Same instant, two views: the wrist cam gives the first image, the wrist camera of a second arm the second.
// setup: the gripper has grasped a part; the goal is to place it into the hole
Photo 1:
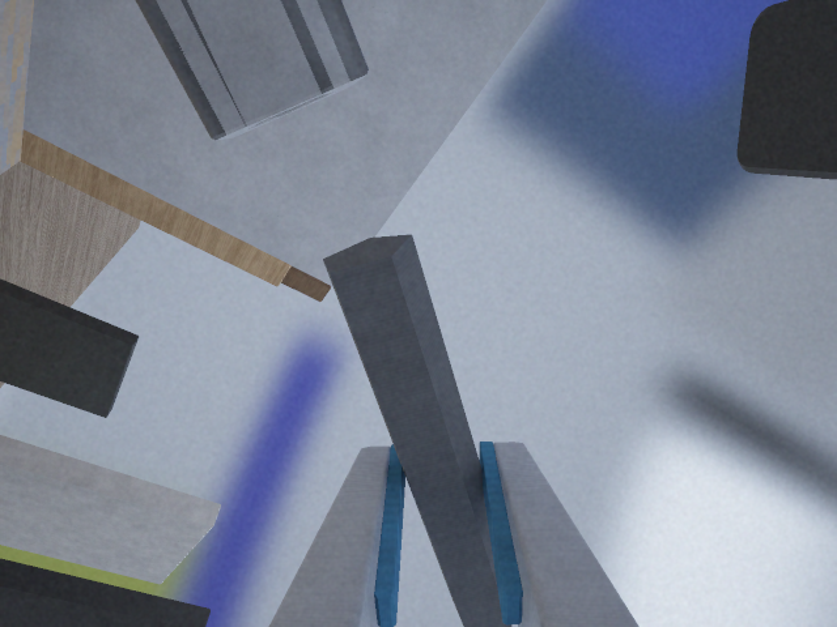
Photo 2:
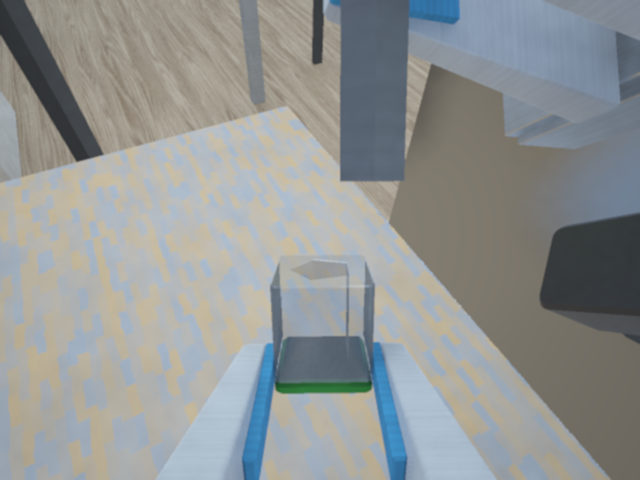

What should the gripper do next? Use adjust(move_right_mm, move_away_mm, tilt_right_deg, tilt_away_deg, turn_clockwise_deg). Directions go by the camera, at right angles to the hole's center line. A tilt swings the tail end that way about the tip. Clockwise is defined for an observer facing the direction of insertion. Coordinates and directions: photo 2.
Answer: adjust(-10.6, -0.1, 0, -6, 15)
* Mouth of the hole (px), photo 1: (291, 110)
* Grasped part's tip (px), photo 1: (365, 251)
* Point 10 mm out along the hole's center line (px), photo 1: (323, 178)
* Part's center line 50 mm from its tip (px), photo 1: (455, 514)
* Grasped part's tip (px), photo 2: (371, 181)
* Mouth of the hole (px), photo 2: (322, 268)
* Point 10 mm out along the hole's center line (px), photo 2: (321, 225)
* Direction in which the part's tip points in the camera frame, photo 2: [0.01, 0.99, 0.16]
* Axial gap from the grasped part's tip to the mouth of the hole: 20 mm
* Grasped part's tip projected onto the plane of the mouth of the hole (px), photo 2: (369, 268)
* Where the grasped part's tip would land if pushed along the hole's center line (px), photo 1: (297, 104)
